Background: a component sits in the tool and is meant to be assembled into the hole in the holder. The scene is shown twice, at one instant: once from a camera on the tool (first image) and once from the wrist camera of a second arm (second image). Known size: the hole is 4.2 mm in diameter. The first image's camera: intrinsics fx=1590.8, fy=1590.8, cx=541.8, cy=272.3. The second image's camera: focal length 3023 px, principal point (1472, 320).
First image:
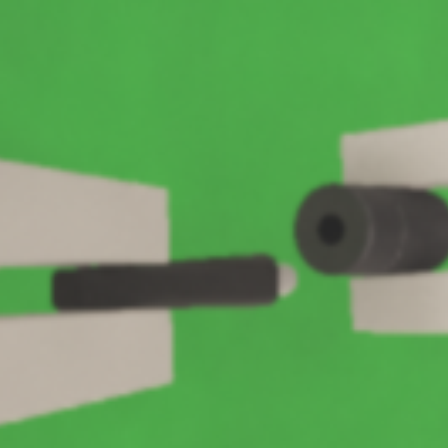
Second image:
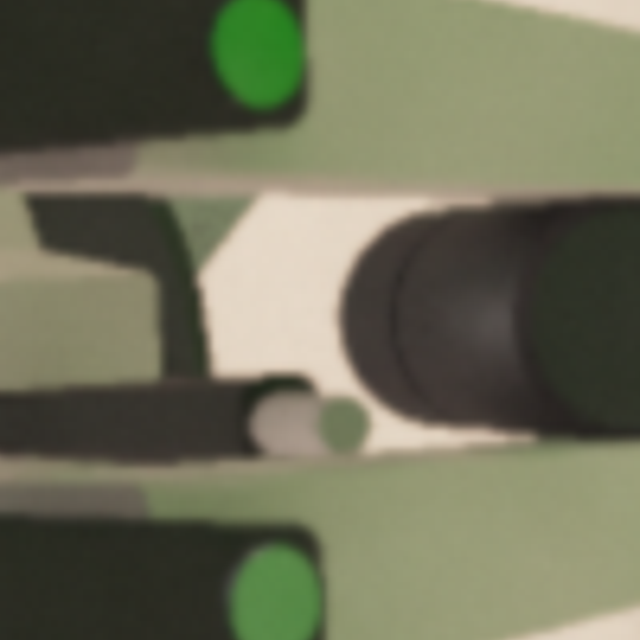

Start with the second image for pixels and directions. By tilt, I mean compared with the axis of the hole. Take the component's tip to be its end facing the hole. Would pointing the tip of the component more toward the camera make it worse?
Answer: No
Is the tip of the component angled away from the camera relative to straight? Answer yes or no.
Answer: yes
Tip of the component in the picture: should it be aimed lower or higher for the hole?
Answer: lower
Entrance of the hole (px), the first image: (331, 229)
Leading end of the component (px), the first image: (283, 279)
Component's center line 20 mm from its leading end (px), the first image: (207, 282)
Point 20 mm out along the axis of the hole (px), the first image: (238, 227)
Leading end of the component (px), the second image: (345, 425)
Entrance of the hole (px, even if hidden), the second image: (446, 318)
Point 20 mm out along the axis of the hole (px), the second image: (315, 317)
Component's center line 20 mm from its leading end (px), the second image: (172, 423)
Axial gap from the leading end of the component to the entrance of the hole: 12.8 mm
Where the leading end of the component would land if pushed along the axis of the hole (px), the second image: (431, 432)
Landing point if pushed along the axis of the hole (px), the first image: (340, 277)
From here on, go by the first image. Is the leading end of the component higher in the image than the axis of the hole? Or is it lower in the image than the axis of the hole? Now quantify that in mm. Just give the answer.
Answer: 6.1 mm lower
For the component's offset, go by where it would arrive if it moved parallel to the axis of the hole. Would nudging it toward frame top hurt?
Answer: No
